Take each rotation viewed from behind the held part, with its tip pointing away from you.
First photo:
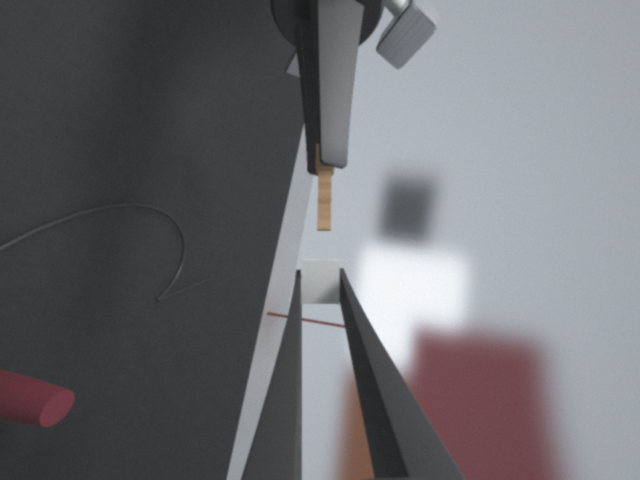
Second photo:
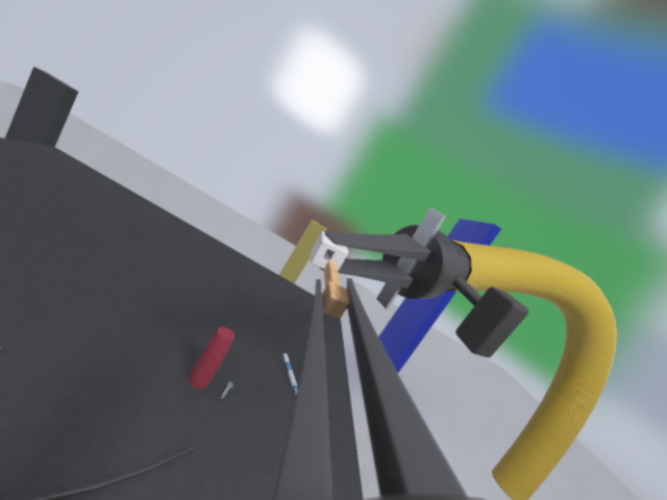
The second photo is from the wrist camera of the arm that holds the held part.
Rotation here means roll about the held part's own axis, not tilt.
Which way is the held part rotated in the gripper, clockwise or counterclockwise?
Clockwise
